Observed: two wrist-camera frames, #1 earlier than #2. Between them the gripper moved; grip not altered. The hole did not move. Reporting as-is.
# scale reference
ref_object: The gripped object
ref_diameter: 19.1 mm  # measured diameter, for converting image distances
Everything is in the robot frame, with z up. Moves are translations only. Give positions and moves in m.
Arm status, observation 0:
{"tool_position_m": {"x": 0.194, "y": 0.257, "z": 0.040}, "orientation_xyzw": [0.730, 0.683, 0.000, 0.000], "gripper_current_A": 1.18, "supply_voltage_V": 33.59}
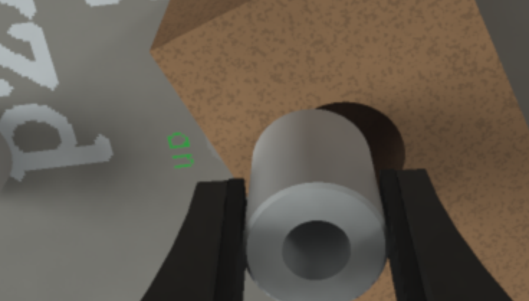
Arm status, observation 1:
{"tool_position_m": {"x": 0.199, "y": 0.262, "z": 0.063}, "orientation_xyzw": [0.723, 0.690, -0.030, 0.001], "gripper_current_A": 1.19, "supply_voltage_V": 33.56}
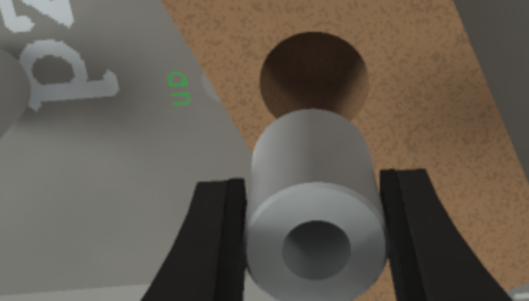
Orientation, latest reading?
[0.723, 0.690, -0.030, 0.001]
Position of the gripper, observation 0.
{"x": 0.194, "y": 0.257, "z": 0.040}
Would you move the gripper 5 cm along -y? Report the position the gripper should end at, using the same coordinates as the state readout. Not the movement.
{"x": 0.199, "y": 0.212, "z": 0.063}
